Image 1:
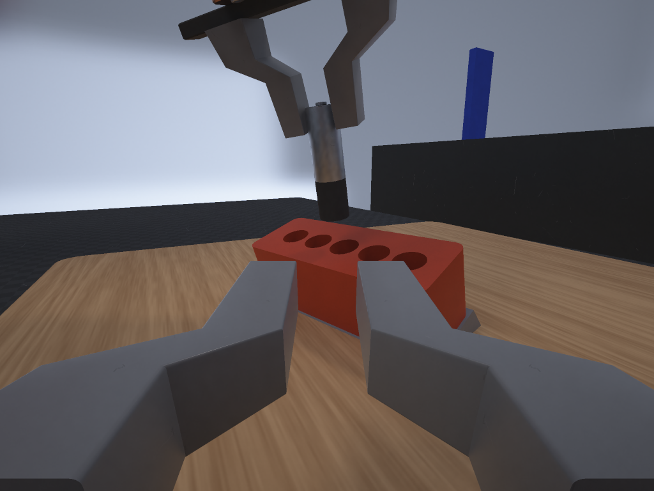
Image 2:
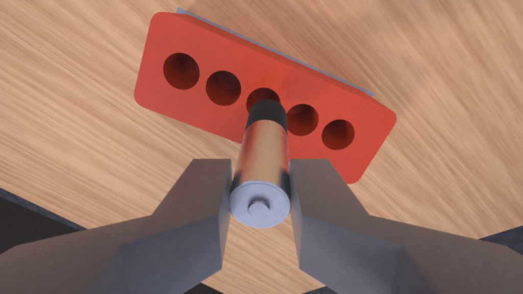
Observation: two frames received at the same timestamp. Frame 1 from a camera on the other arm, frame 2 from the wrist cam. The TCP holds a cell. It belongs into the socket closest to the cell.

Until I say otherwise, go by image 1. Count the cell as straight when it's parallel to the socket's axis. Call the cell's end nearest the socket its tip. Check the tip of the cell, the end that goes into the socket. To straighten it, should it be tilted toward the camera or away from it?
Away from it
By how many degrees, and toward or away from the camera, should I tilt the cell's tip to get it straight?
4 degrees, away from the camera.
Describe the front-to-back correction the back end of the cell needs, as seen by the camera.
Leaning toward the camera
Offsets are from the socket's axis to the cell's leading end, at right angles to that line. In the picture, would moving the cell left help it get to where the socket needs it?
No
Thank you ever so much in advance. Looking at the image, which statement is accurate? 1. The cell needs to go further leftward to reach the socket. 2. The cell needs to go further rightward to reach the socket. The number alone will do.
2
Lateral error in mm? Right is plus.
-1.3 mm
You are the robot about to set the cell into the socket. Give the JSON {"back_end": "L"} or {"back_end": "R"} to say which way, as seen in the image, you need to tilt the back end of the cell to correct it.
{"back_end": "L"}
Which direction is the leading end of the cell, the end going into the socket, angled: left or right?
left
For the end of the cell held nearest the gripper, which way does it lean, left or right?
right
